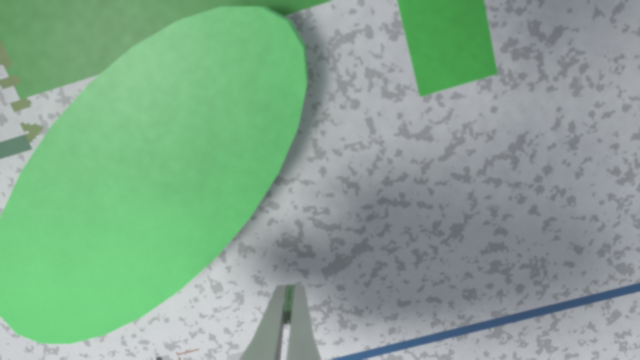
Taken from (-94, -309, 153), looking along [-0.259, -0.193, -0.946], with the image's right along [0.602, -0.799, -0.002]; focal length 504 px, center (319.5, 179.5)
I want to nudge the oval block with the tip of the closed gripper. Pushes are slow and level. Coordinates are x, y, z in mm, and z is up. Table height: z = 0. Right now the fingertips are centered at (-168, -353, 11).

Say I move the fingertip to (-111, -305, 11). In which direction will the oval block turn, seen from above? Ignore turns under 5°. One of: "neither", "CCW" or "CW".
CCW

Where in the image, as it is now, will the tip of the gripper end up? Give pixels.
(270, 50)

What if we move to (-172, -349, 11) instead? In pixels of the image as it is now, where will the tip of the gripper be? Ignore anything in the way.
(273, 291)

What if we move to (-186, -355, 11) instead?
(263, 331)
